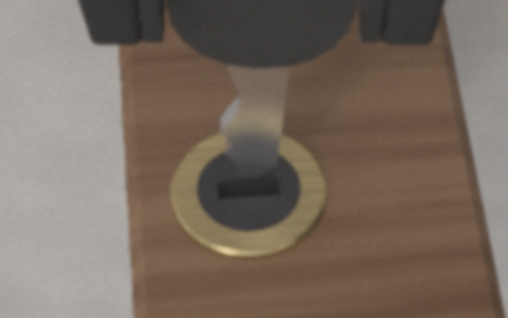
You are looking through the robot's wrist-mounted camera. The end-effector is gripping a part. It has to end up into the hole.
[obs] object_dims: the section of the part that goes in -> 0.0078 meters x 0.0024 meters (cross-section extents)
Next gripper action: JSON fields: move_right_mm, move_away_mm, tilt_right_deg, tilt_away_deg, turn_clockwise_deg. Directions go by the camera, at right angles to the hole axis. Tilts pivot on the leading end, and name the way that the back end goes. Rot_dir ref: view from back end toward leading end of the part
{"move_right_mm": 0.3, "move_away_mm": -2.7, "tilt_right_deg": -4, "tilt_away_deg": 1, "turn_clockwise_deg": -5}

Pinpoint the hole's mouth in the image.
x=248, y=188

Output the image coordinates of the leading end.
x=245, y=170

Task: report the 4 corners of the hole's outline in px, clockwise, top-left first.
x=216, y=181, x=278, y=177, x=281, y=194, x=218, y=199

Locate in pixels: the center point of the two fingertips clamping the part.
x=261, y=5

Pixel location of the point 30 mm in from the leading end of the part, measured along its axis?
x=260, y=10

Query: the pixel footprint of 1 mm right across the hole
7.6

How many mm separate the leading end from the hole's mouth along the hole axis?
0.2 mm

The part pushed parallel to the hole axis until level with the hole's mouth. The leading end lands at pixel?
x=245, y=171
